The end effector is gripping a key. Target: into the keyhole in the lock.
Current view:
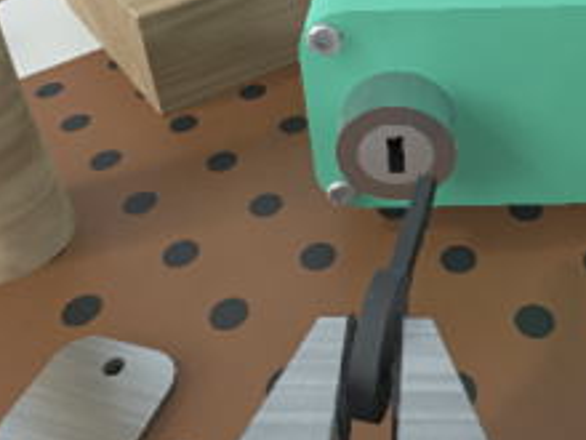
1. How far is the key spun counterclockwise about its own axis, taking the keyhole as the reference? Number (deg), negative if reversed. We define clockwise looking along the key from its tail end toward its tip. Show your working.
Across its tip, its midline runs from [422, 180] to [436, 183]
Matched to the keyhole, that would run from [422, 181] to [436, 182]
So it's rolled about 2° clockwise
So: -2
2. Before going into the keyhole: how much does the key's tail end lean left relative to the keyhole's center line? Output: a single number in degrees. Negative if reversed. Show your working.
Tip at [429, 182]
30 mm back along its center line: [388, 316]
If it were straight, that would be at [429, 318]
The difference has a component of 40.3 px left
At about 6.61 px/mm, that's 40.3 / 6.61 = 6.1 mm
Its tail end leans asin(6.1 / 30) = 12° that way, so its tip points right
So: 12
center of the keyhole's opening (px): [395, 155]
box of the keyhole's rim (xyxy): [386, 136, 405, 173]
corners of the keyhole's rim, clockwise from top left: [386, 136], [403, 136], [405, 173], [388, 173]
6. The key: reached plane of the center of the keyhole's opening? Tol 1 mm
no
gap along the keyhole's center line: 6.1 mm
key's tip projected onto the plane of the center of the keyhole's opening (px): [429, 160]
